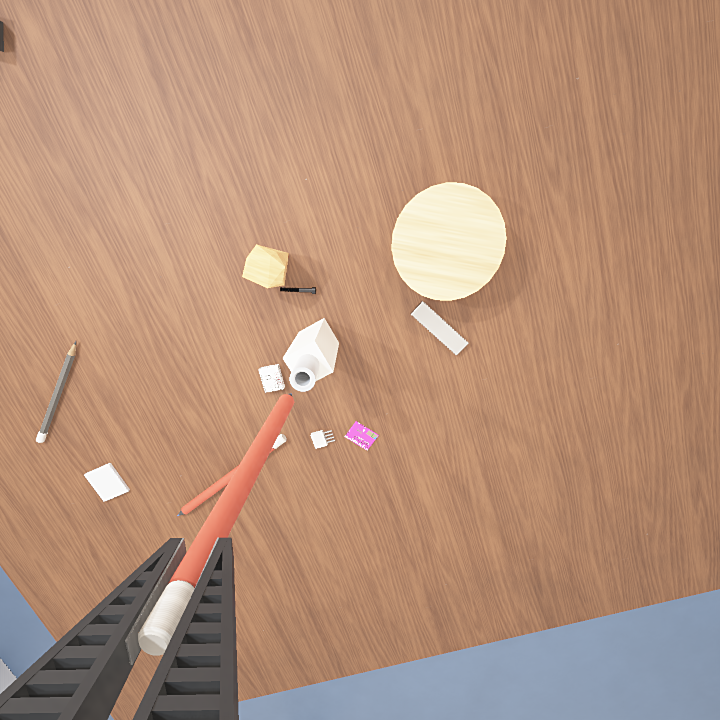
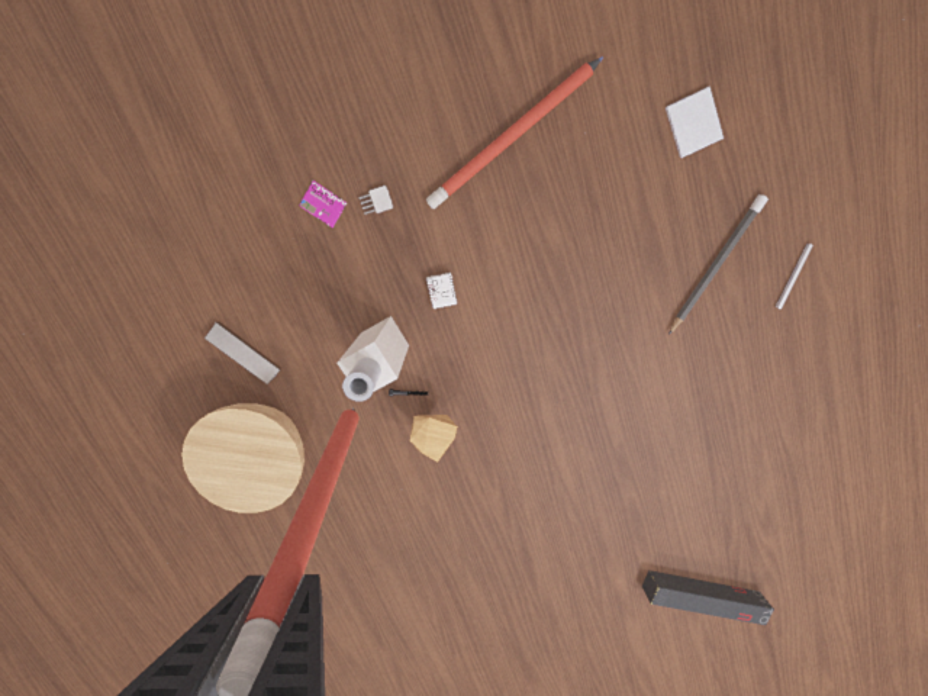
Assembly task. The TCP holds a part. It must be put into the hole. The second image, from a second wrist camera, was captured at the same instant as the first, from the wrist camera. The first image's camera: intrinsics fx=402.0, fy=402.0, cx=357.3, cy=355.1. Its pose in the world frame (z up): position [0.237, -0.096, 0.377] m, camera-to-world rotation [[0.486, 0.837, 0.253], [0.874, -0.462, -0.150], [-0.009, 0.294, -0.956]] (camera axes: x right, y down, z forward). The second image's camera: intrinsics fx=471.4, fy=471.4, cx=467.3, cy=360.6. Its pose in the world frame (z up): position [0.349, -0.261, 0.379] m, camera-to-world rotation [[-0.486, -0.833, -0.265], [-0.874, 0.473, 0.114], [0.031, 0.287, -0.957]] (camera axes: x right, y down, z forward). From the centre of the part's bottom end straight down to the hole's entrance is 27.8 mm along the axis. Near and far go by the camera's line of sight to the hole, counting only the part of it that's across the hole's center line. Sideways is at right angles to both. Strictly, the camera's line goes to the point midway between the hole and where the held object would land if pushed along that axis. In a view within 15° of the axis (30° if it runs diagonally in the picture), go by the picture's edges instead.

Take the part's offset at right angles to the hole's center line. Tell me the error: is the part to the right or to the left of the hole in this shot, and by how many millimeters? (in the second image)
To the right, 3 millimeters
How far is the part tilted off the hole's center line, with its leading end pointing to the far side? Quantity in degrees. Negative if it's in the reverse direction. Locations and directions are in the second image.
1.8
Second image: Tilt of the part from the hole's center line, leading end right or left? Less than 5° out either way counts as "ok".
ok
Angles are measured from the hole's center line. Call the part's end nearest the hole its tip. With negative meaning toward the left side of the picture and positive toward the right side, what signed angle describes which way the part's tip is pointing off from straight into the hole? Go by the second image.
-2.1°
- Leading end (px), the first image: [290, 393]
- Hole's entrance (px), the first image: [302, 379]
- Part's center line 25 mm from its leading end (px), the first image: [280, 412]
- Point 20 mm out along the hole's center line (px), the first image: [297, 391]
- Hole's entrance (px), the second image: [358, 386]
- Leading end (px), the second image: [353, 409]
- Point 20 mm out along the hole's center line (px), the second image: [350, 400]
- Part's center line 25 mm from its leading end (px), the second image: [344, 430]
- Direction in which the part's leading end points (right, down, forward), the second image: [-0.08, -0.28, 0.96]
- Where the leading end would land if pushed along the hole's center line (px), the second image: [363, 389]
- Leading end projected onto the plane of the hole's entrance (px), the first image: [298, 377]
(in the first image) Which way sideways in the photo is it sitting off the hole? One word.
left
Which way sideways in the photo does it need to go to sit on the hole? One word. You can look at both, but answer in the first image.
right
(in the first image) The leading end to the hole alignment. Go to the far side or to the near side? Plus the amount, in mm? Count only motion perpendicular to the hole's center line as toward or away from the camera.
0 mm
